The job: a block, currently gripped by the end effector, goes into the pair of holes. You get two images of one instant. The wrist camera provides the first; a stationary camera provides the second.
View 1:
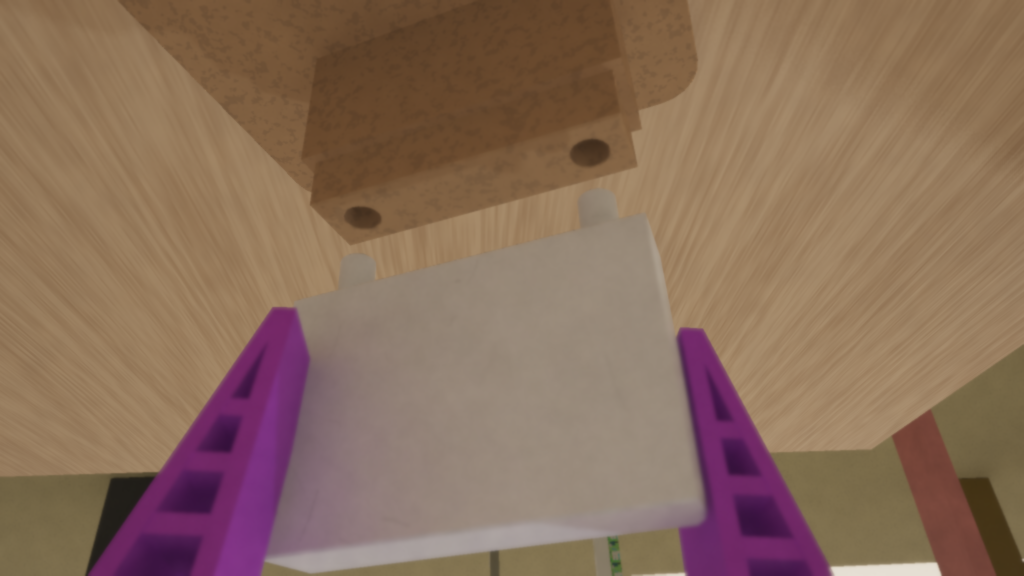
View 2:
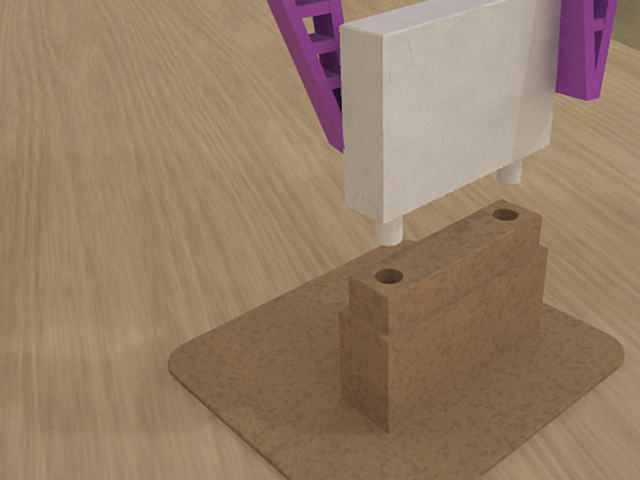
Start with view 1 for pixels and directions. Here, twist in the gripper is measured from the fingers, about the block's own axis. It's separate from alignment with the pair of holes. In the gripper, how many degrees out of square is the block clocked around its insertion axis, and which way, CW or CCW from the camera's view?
23° CCW
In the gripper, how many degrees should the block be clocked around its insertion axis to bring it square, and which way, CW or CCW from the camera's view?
23° CW
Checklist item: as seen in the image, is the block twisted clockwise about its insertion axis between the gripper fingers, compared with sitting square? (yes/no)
No
